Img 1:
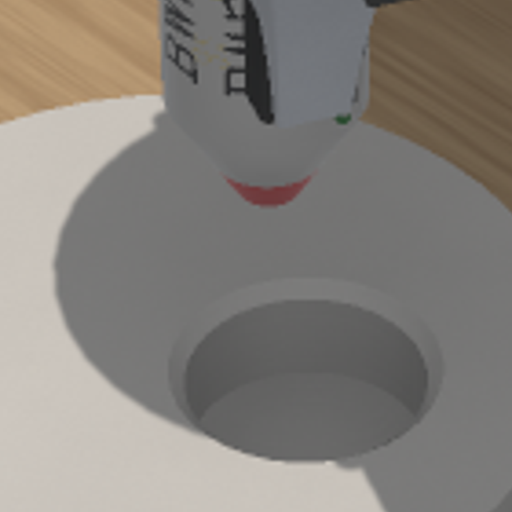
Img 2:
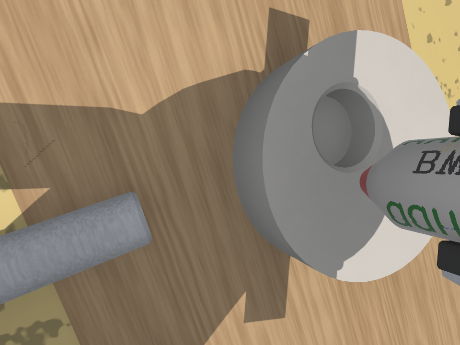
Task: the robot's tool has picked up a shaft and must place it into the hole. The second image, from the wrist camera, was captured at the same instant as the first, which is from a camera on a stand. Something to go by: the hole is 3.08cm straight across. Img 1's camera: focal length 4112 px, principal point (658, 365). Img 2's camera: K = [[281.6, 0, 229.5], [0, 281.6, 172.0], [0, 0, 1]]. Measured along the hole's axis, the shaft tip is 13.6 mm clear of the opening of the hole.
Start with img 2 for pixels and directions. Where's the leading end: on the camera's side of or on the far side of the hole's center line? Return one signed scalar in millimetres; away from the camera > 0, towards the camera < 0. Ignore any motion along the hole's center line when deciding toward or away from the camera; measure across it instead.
-4.8
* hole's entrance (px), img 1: (306, 367)
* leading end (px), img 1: (268, 185)
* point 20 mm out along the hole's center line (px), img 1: (304, 247)
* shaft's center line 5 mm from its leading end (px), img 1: (268, 155)
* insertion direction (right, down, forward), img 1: [-0.05, 0.74, 0.67]
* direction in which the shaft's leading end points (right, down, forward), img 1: [-0.05, 0.74, 0.67]
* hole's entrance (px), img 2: (349, 127)
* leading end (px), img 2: (369, 181)
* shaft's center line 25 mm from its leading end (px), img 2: (448, 187)
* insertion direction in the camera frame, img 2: [-0.35, -0.04, 0.94]
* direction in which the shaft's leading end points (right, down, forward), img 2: [-0.35, -0.04, 0.94]
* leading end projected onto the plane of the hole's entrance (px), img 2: (340, 179)
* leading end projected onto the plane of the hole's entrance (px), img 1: (270, 266)
